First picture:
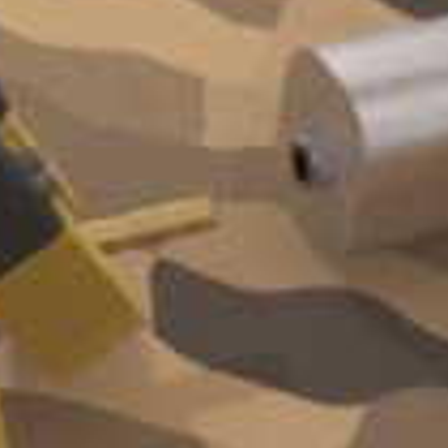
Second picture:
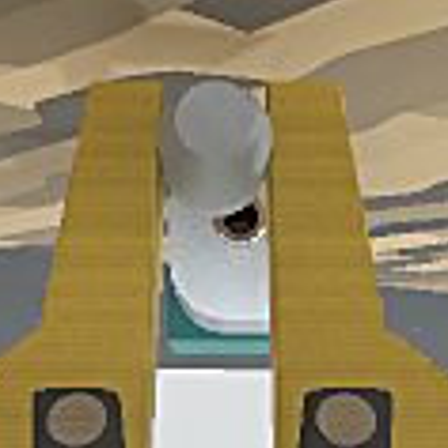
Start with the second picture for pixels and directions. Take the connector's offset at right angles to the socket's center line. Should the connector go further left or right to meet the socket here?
right
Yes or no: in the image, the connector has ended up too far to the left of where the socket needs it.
Yes
